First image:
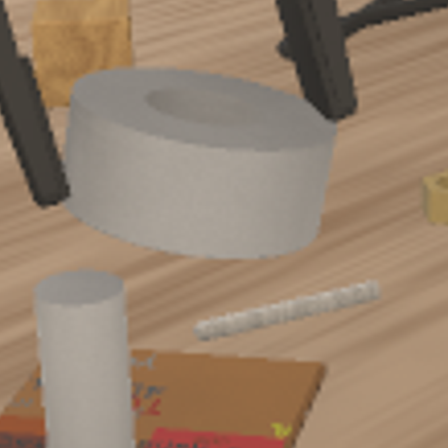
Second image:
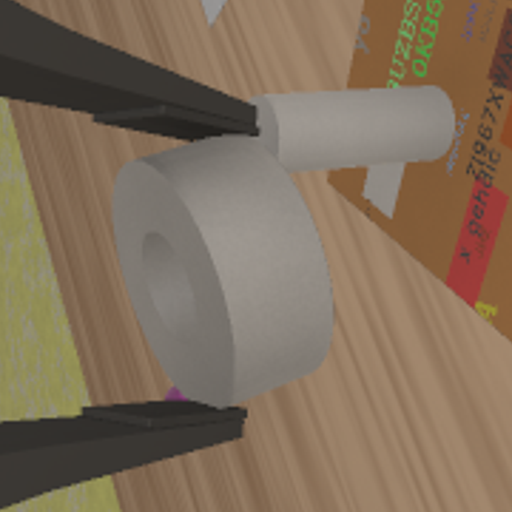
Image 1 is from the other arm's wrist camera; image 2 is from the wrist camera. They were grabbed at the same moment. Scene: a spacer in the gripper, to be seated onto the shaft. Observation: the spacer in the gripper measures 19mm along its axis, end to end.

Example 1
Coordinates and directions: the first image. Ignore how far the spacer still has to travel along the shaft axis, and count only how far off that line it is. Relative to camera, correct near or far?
Near

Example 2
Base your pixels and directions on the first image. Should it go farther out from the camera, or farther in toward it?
Farther in toward the camera, 14 mm.

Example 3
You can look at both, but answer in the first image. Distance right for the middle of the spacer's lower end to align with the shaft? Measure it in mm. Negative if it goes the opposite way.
-19

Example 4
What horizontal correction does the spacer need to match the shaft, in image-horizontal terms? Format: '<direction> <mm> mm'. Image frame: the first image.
left 19 mm
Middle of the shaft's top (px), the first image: [79, 287]
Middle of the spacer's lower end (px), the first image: [189, 210]
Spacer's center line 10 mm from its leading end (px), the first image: [197, 155]
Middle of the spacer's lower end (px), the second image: [262, 255]
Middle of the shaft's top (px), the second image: [259, 135]
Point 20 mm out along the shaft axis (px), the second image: [160, 142]
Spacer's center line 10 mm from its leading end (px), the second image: [212, 272]
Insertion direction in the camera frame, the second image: [0.90, -0.13, 0.41]
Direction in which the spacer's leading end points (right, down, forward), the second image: [0.88, -0.31, 0.37]
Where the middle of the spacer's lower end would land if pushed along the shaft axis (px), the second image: [297, 251]
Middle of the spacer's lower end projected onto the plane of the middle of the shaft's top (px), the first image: [191, 248]
